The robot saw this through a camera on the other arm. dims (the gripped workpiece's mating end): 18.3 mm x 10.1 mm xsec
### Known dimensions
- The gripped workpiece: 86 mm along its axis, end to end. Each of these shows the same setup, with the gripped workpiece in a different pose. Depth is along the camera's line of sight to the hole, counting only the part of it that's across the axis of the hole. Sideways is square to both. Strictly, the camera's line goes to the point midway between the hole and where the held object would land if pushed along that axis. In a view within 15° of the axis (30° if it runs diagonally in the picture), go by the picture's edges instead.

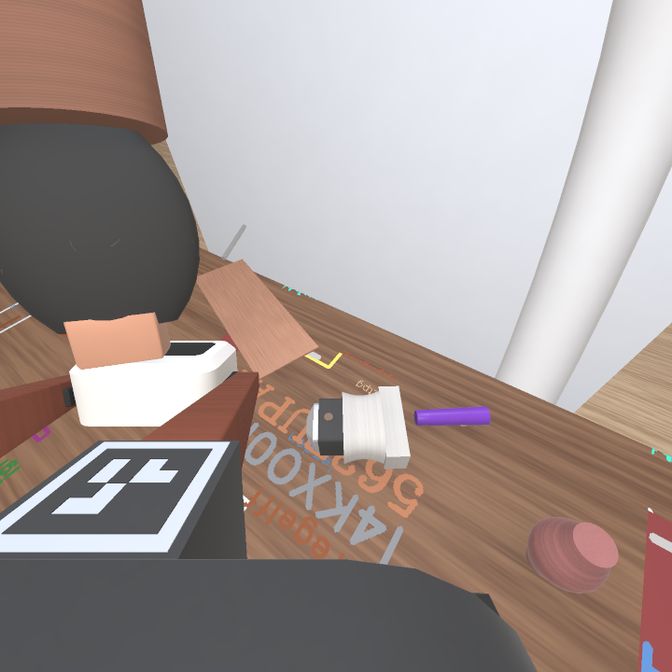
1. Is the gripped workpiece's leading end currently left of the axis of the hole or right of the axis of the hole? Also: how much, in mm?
Left, 10 mm
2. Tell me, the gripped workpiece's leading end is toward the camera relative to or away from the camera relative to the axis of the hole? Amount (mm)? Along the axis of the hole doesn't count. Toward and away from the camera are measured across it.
Toward, 7 mm
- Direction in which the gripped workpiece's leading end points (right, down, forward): [0.07, 0.96, 0.28]

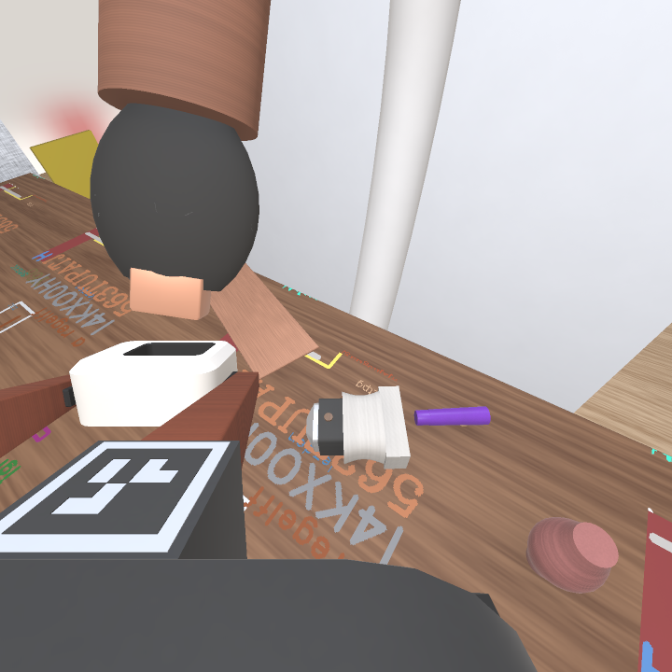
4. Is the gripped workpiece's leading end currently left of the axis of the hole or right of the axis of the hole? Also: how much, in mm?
Right, 1 mm
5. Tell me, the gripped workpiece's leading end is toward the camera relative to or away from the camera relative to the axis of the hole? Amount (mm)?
Away, 3 mm
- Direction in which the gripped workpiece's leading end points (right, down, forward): [-0.17, 0.96, 0.24]

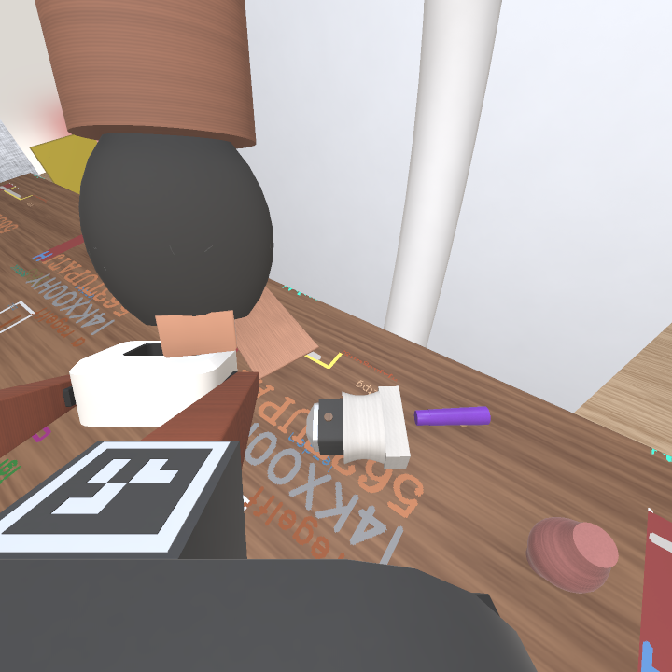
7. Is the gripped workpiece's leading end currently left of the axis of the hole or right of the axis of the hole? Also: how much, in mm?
Right, 8 mm
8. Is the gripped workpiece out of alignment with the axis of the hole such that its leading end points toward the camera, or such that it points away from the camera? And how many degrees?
Away, 7 degrees
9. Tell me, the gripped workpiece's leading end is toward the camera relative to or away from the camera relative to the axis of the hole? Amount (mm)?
Toward, 6 mm
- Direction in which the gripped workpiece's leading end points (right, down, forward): [0.00, 0.93, 0.38]

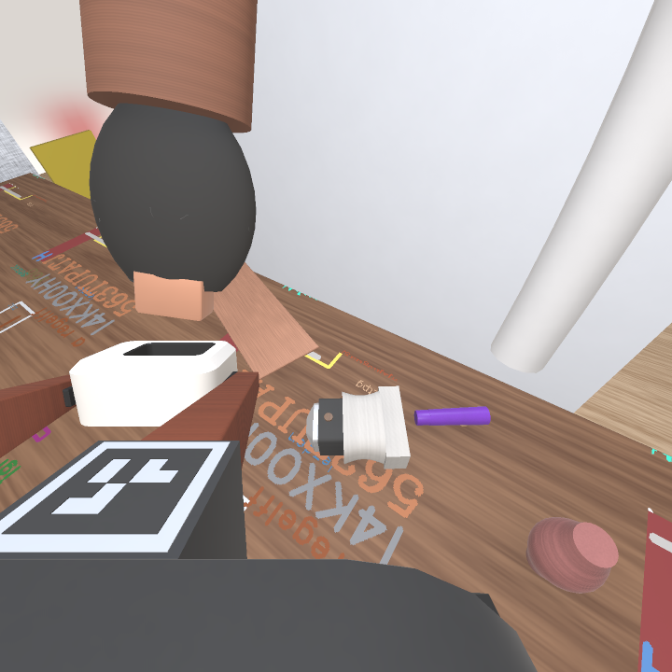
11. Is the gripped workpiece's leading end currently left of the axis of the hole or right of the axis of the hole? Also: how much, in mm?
Right, 2 mm
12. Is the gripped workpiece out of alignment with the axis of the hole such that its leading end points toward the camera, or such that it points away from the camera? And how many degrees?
Away, 9 degrees
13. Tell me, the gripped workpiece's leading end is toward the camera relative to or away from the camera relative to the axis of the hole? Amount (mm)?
Away, 5 mm
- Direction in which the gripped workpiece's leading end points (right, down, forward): [-0.15, 0.93, 0.34]

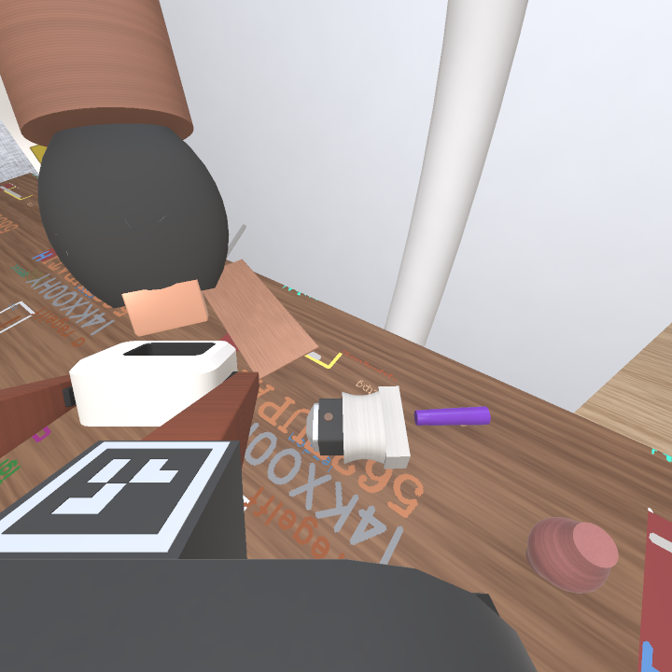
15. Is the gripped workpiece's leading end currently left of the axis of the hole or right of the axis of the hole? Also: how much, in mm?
Right, 2 mm
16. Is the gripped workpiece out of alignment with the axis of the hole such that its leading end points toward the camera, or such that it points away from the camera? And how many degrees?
Toward, 7 degrees
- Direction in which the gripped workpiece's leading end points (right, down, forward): [0.20, 0.96, 0.22]

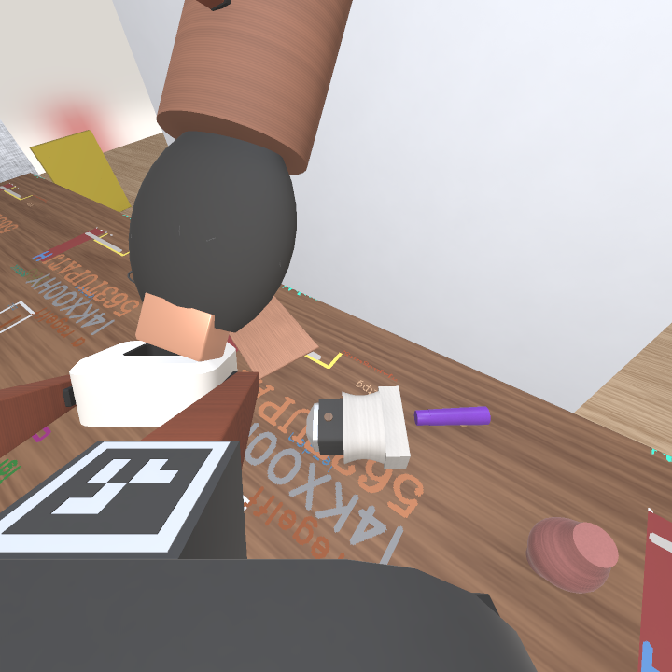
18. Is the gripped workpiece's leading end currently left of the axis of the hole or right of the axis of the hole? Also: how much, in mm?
Right, 2 mm
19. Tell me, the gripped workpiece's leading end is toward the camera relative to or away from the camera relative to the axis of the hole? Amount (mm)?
Toward, 14 mm
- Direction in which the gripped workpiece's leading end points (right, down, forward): [-0.29, 0.95, 0.10]

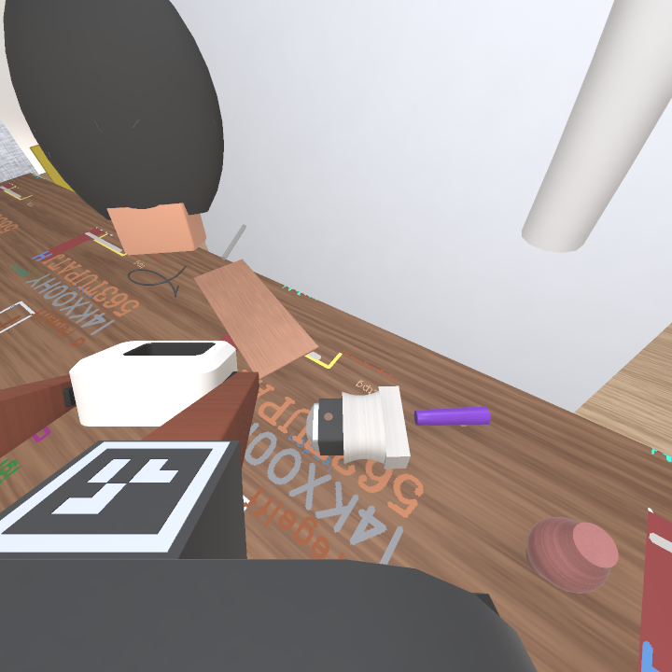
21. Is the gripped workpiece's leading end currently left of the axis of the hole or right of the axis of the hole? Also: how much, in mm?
Right, 2 mm
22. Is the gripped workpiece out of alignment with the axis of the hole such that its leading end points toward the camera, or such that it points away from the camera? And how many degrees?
Away, 15 degrees
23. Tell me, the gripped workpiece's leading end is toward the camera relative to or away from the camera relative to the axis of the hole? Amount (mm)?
Away, 1 mm
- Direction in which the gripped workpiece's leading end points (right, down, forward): [0.06, 0.84, 0.54]

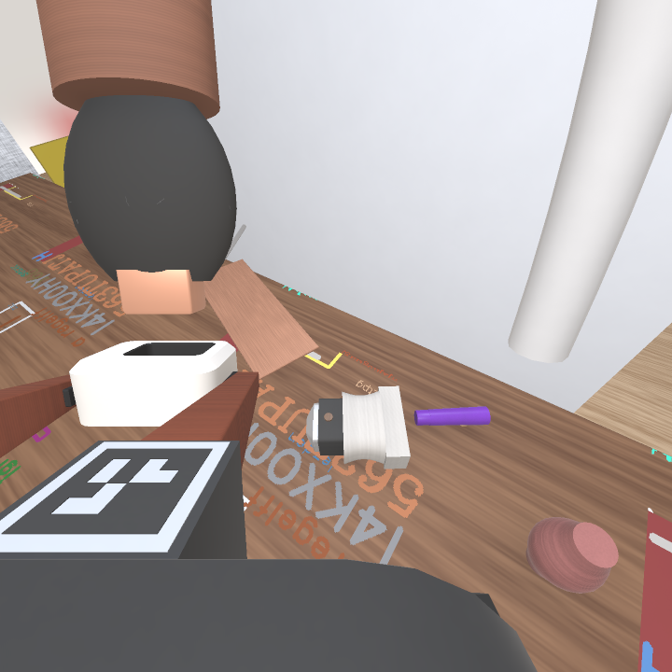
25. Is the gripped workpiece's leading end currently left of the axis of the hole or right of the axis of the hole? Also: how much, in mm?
0 mm
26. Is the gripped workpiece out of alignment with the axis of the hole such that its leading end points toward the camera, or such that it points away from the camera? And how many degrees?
0 degrees
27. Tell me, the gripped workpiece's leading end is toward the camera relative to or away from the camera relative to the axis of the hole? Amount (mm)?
0 mm
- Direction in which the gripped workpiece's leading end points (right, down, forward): [0.00, 0.97, 0.25]
